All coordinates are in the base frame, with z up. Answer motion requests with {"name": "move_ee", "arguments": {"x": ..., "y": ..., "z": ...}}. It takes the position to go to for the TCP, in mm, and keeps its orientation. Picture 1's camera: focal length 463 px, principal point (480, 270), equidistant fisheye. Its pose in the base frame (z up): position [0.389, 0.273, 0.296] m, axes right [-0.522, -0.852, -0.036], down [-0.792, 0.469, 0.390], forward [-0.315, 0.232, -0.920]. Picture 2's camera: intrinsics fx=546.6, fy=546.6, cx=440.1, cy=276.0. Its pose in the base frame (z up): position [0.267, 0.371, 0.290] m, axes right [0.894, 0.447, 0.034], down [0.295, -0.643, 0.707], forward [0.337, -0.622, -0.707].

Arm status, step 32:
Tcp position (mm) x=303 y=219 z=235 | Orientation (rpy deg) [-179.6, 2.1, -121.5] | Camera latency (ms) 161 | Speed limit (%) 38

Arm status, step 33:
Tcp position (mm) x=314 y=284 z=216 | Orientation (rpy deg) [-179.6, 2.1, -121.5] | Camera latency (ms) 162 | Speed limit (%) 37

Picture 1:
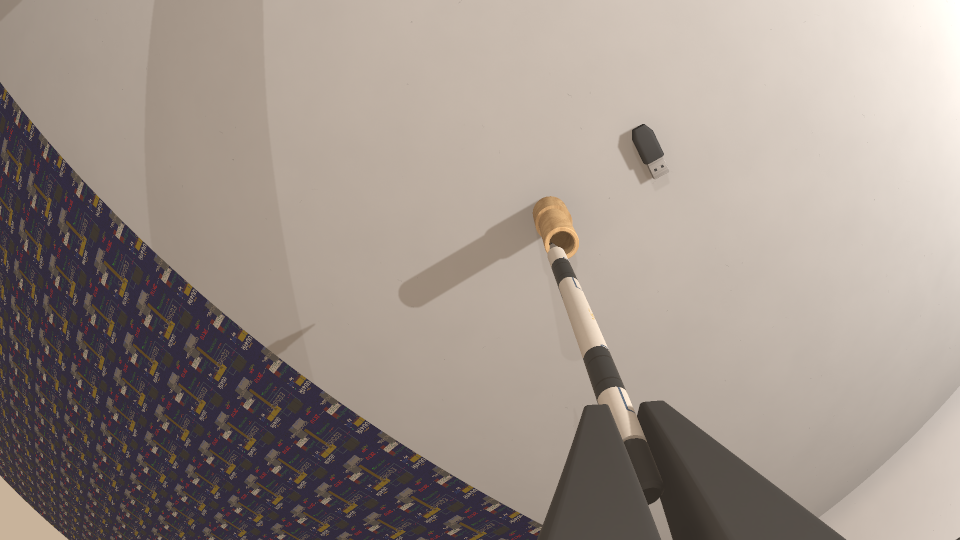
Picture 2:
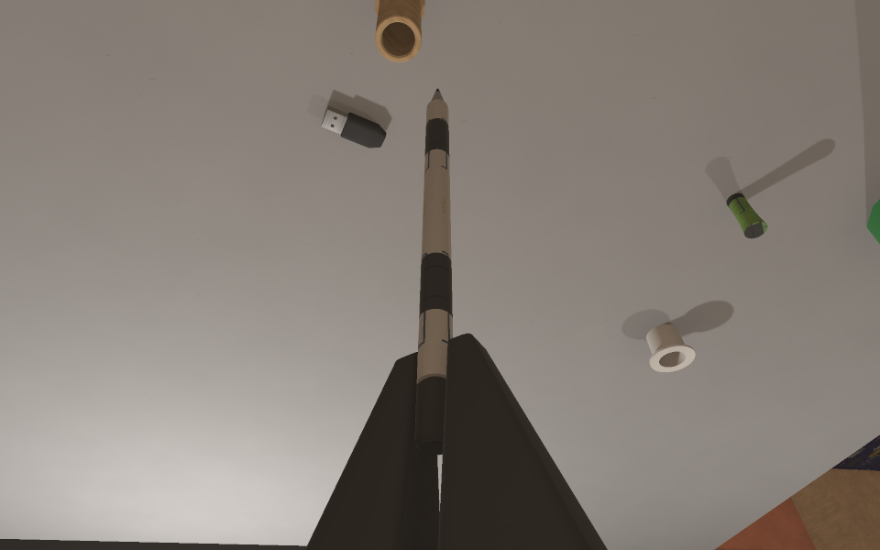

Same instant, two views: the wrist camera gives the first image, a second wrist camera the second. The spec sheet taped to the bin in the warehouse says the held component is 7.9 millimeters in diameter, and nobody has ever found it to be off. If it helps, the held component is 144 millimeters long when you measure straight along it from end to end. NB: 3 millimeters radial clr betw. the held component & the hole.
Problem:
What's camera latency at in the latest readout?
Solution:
162 ms
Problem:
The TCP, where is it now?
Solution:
x=314 y=284 z=216
